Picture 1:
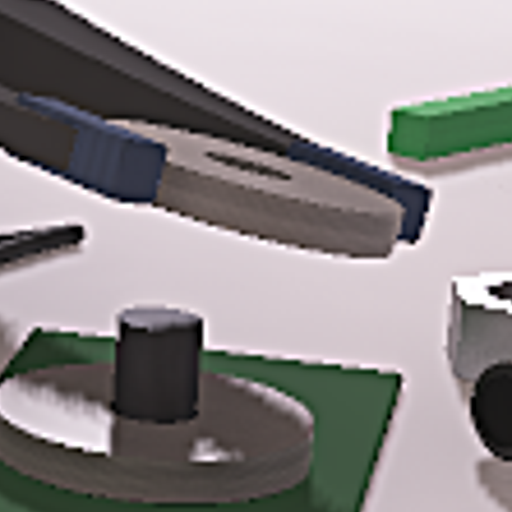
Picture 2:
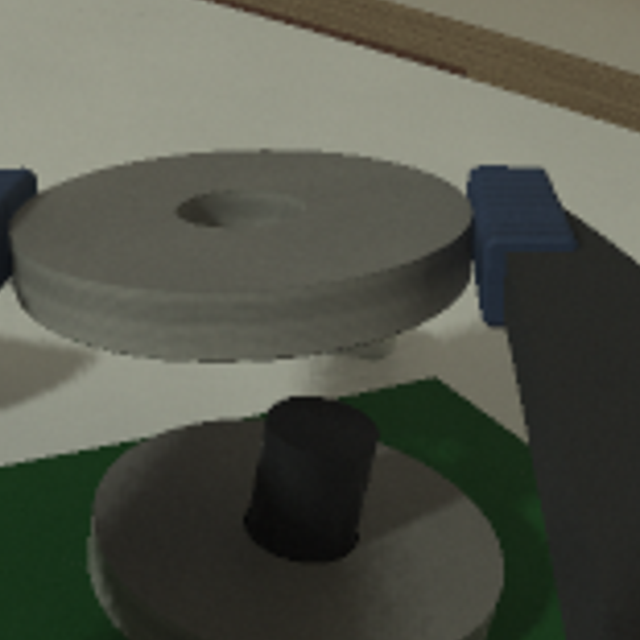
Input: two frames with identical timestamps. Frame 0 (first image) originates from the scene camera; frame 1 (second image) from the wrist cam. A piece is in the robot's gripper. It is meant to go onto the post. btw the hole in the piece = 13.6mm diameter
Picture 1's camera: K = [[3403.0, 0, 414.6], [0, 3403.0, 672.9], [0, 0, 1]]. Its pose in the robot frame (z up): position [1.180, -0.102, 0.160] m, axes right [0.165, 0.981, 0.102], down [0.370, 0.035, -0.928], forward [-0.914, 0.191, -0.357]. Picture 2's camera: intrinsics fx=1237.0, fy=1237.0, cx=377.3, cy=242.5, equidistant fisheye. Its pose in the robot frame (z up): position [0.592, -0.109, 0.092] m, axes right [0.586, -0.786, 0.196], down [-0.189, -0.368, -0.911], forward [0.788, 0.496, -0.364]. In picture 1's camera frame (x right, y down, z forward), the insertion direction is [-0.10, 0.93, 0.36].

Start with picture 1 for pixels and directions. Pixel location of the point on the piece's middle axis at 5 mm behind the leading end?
x=244, y=178

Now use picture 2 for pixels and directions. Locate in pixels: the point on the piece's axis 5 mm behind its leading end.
x=241, y=225

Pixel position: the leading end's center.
x=242, y=269

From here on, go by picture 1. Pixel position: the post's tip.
x=161, y=318

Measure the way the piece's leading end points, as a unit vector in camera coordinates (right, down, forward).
[-0.27, 0.93, 0.24]

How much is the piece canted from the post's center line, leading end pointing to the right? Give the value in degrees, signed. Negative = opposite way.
-10.3

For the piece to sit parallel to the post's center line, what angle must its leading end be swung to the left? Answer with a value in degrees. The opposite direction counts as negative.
-10.3

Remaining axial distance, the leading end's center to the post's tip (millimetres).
16 mm

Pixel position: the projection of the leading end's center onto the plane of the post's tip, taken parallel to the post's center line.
x=227, y=313

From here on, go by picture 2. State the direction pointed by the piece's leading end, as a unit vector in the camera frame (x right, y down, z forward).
[0.00, 0.95, 0.32]

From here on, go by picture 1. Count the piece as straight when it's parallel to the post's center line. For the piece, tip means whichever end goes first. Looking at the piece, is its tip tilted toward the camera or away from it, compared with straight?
toward

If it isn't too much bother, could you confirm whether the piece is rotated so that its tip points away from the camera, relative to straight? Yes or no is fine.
No

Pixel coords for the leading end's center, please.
x=236, y=210

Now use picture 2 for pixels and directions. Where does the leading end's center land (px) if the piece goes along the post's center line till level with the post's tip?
x=221, y=397

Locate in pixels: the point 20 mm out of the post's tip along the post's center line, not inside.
x=357, y=261

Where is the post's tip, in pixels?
x=322, y=425

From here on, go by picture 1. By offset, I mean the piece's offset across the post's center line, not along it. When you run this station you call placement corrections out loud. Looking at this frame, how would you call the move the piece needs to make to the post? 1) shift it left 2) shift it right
1

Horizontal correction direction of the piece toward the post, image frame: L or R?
L

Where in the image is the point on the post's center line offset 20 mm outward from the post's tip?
x=171, y=187

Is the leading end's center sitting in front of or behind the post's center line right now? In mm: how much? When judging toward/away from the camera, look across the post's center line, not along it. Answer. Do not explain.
7 mm behind
